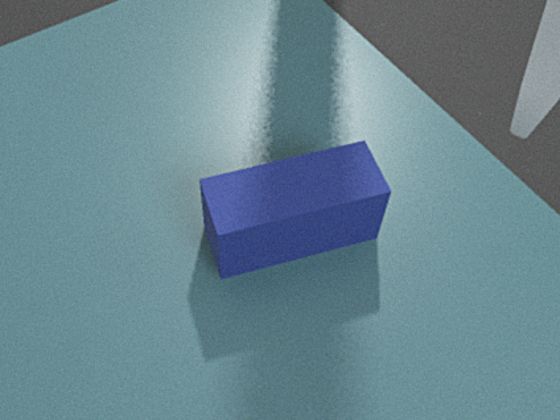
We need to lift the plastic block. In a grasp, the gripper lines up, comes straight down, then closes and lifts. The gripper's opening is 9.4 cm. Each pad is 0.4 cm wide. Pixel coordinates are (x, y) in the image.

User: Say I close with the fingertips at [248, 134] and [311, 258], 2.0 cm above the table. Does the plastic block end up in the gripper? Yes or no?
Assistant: Yes
